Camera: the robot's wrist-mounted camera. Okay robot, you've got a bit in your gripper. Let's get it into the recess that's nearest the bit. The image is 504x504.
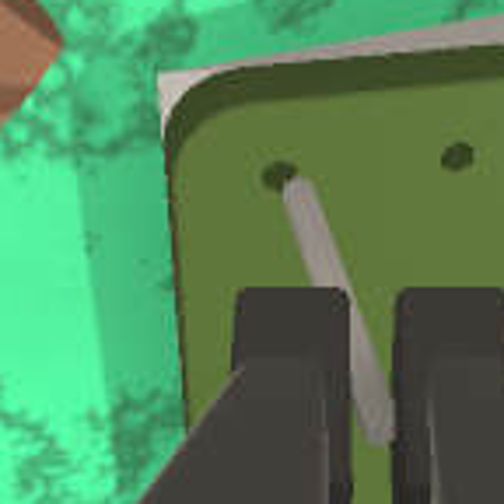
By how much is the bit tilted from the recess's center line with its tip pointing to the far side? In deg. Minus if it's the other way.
0
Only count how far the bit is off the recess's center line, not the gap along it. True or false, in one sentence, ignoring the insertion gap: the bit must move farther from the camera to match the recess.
True, it must move farther from the camera.
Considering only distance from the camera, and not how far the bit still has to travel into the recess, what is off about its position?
It is too close to the camera
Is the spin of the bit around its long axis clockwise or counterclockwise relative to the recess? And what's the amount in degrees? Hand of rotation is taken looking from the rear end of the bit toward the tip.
Can't tell exactly from this view: probably between 4° clockwise and 28° counterclockwise. I'd look again from closer, or from another side.
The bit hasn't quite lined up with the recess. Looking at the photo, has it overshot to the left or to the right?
It has overshot to the right.
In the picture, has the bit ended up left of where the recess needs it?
No
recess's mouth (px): [279, 176]
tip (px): [296, 189]
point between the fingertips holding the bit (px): [369, 363]
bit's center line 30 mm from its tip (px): [362, 374]
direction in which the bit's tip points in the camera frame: [-0.22, -0.69, 0.69]
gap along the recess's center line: 8.2 mm
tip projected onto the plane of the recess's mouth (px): [282, 148]
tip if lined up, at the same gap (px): [293, 218]
